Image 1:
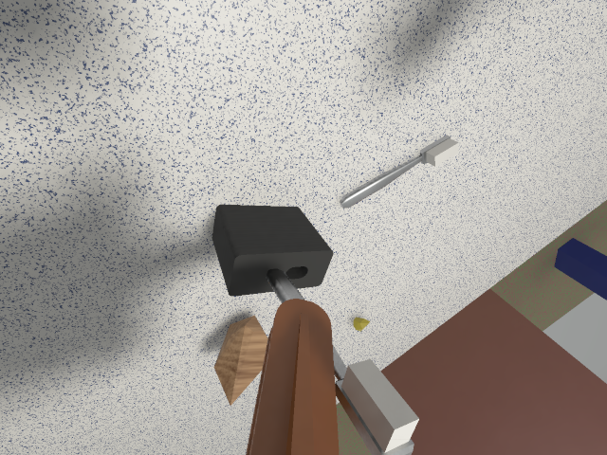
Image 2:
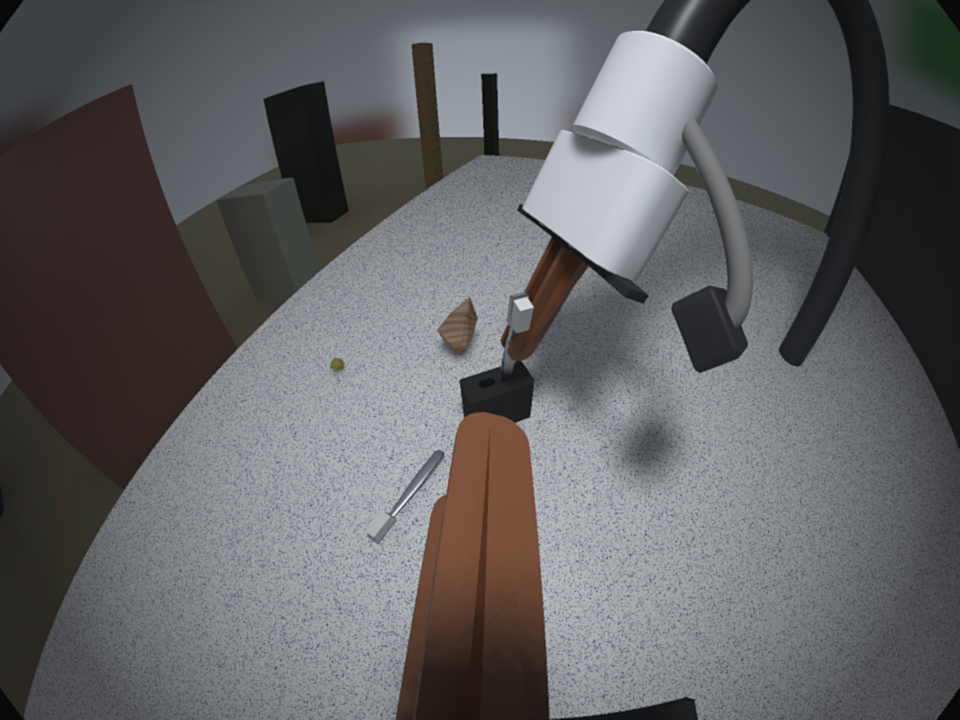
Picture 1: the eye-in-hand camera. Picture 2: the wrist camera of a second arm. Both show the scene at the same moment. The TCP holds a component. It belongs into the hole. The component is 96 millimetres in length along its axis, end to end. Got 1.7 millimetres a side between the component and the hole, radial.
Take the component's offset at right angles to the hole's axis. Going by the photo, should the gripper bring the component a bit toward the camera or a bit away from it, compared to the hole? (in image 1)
A bit away from the camera, 10.7 mm.
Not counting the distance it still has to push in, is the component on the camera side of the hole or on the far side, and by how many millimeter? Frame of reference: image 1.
On the camera side, 10.7 mm.
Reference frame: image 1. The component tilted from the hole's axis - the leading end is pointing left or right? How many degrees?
Left, 5.4 degrees
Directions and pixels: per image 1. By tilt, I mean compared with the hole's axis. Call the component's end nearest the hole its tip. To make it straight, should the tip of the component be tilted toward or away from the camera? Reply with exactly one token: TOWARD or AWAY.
TOWARD
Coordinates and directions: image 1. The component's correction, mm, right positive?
11.0 mm
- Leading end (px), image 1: (273, 271)
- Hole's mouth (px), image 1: (296, 272)
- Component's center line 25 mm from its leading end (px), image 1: (292, 299)
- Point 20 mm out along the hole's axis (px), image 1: (311, 298)
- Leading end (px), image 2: (505, 379)
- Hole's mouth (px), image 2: (487, 383)
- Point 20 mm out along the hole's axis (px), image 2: (486, 366)
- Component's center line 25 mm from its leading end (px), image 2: (508, 361)
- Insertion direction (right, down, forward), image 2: [0.04, 0.70, 0.71]
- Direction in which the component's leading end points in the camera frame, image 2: [-0.03, 0.58, 0.81]
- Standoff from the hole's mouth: 0.5 mm
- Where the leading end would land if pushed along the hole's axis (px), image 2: (505, 379)
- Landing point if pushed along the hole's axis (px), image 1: (272, 271)
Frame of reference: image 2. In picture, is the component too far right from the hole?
Yes
